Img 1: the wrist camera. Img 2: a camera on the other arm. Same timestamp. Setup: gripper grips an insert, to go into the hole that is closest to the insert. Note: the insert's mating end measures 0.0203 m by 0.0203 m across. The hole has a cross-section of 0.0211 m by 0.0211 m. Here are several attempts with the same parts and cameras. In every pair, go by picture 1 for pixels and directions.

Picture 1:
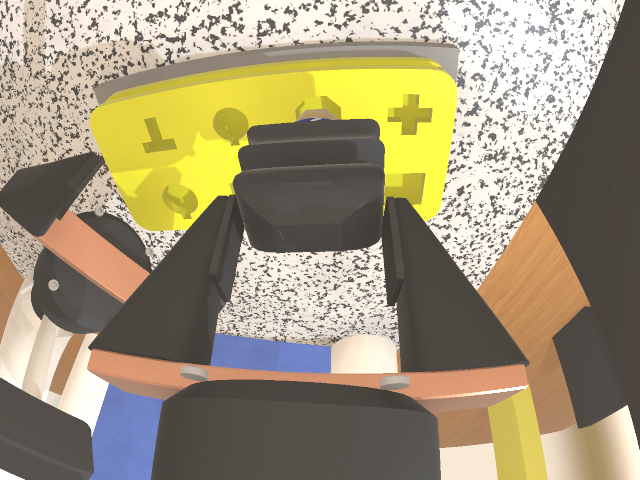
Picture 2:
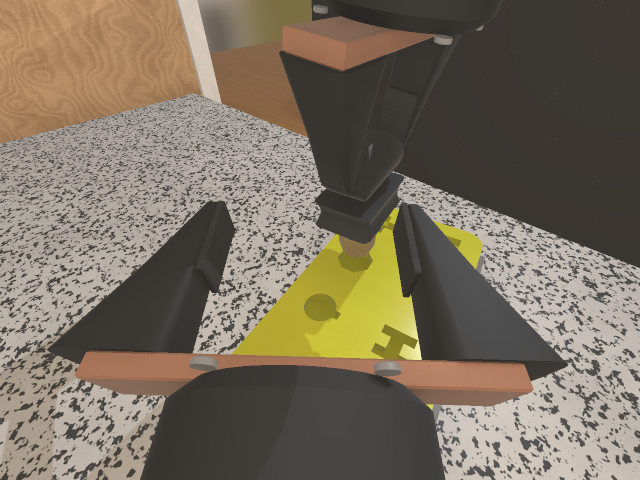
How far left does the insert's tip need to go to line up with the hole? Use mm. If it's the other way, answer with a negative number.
0.2
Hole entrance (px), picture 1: (318, 117)

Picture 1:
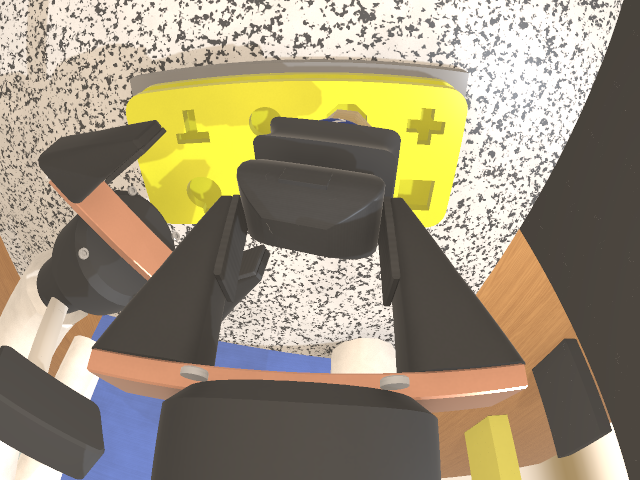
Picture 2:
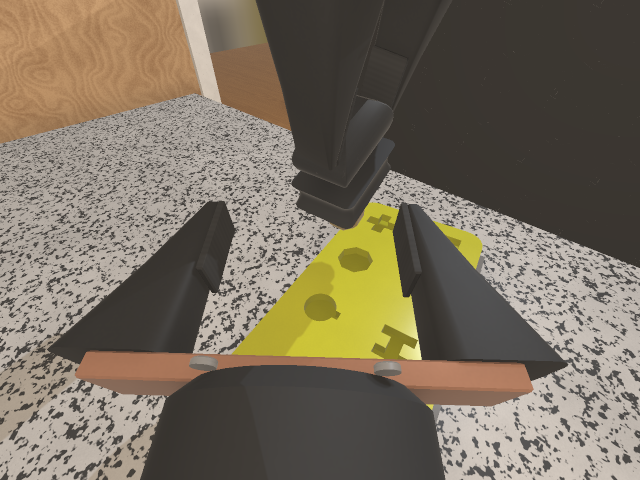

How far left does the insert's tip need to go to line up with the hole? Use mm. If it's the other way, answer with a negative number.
1.3
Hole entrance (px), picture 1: (346, 122)

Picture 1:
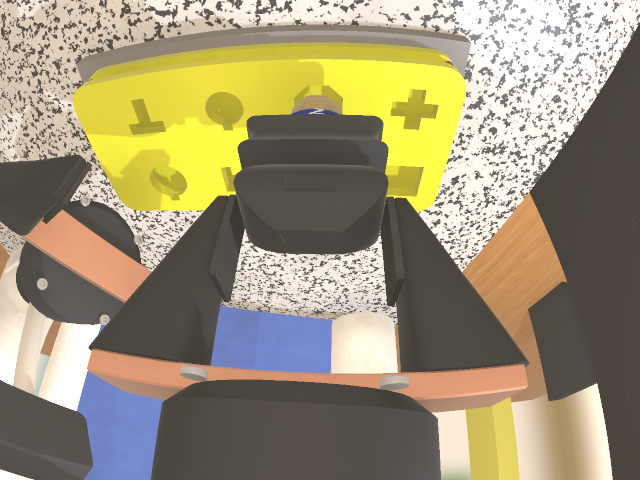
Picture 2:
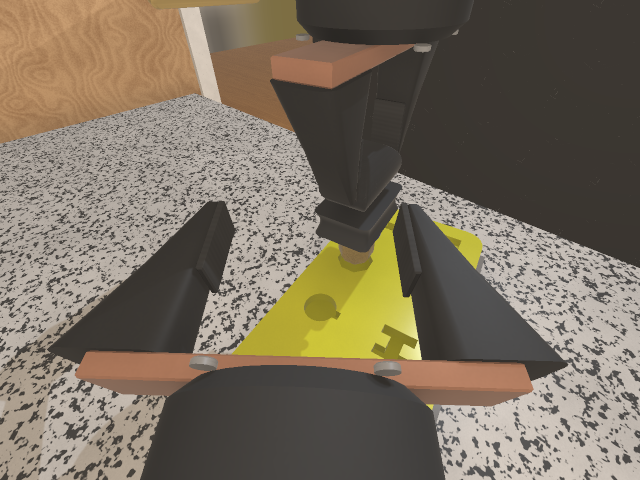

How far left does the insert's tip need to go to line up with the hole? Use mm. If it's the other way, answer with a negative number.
-0.3
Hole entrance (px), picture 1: (318, 106)
